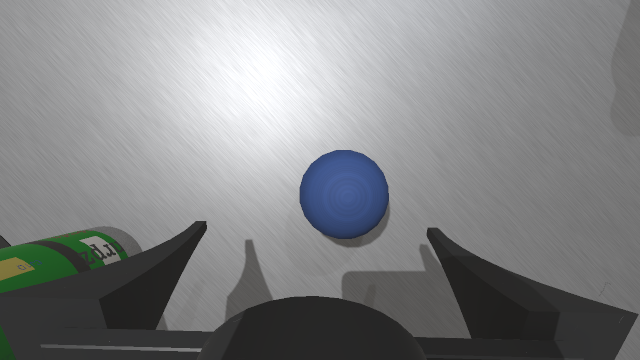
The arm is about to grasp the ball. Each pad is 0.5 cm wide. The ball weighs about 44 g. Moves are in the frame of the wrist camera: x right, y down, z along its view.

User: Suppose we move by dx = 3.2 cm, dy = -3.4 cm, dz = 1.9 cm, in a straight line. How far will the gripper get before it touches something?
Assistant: All the way

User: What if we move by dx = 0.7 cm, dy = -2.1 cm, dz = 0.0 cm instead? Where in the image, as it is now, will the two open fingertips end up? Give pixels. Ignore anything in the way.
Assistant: (219, 181) and (440, 187)

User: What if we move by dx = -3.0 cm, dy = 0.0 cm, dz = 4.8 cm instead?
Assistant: (189, 213) and (355, 218)

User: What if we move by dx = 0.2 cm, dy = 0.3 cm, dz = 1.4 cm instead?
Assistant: (220, 225) and (421, 231)
